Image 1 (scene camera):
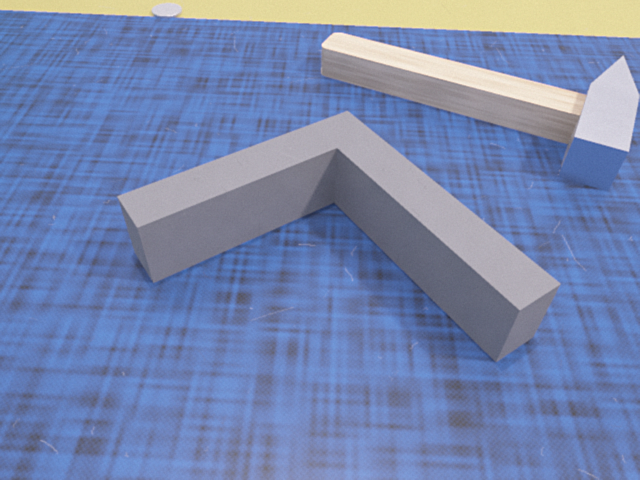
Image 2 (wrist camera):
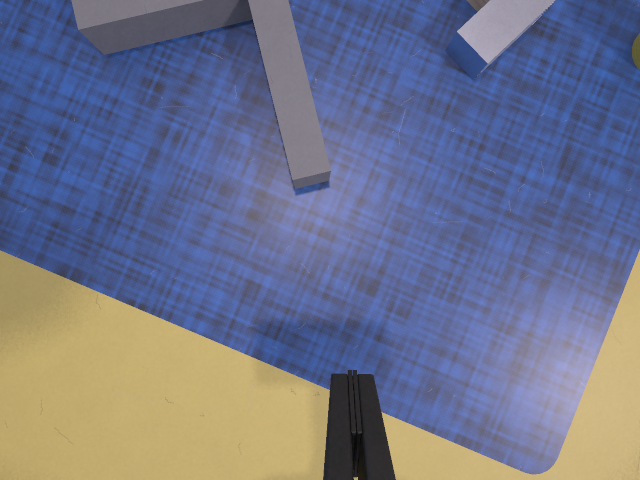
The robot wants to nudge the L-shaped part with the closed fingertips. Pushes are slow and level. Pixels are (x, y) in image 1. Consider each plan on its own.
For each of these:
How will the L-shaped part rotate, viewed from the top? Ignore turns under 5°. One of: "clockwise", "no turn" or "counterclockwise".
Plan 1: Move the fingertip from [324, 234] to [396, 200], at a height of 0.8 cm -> no turn
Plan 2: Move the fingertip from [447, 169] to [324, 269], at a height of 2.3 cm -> clockwise
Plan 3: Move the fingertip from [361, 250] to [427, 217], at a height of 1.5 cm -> counterclockwise
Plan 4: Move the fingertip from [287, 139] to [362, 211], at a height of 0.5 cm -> clockwise
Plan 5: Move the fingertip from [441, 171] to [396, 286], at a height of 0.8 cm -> clockwise
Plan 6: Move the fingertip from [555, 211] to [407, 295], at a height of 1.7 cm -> clockwise
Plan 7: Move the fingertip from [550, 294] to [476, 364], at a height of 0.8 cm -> clockwise
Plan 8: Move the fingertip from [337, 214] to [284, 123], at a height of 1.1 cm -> no turn
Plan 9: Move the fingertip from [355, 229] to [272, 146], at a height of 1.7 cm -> no turn
